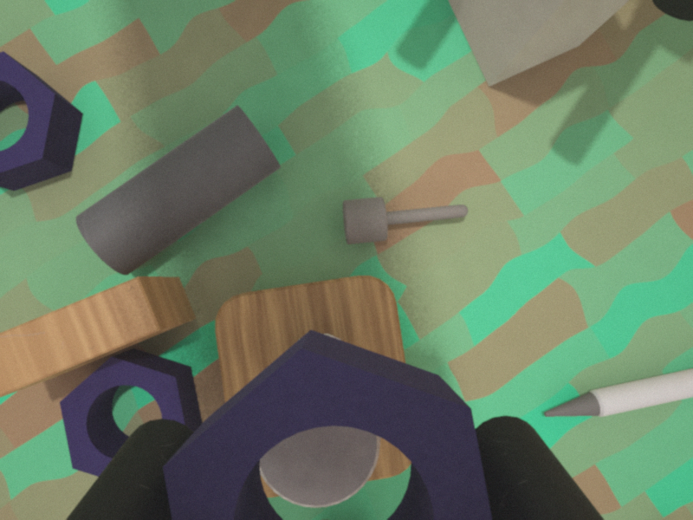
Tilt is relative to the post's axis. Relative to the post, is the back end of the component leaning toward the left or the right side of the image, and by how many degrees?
Toward the left side, 2 degrees
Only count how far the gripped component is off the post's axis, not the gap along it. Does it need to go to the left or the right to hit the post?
left
